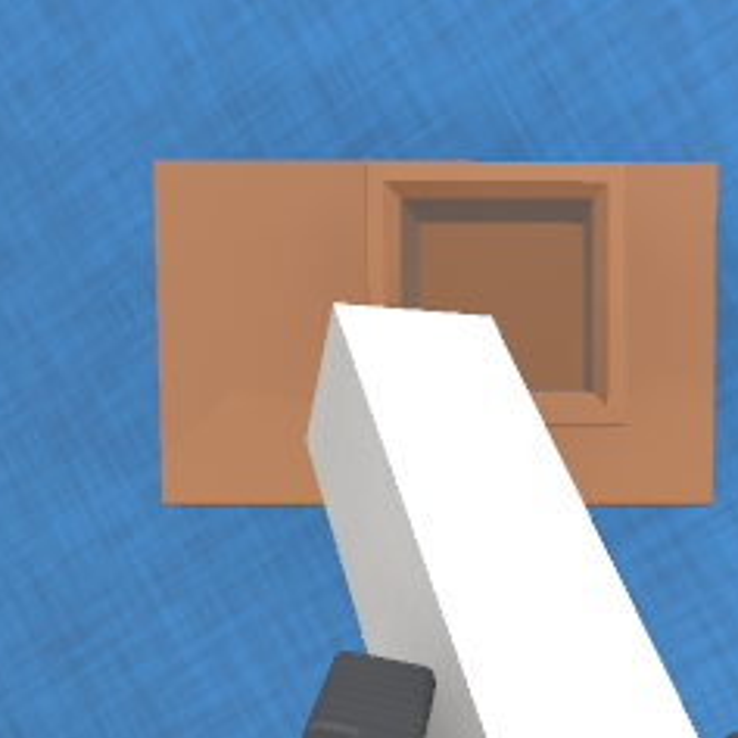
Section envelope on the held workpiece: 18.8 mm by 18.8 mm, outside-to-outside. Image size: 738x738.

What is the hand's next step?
Tilt the held workpiece's rear end 16° left and 33° up in the image, pivoting on its tip. Roll it 10° counterclockwise, as seen from its rear end. Move the held workpiece 12 mm right and 10 mm up in the image. Then slide it straight in.

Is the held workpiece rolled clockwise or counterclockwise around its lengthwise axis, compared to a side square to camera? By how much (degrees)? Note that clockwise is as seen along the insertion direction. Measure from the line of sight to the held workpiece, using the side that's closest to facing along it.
29° clockwise
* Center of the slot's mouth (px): (496, 295)
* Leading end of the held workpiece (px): (397, 377)
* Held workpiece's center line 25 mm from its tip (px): (446, 506)
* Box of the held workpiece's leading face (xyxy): [305, 301, 490, 445]
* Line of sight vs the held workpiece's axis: 36°
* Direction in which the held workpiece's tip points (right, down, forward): [-0.29, -0.63, 0.72]
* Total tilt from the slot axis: 37°
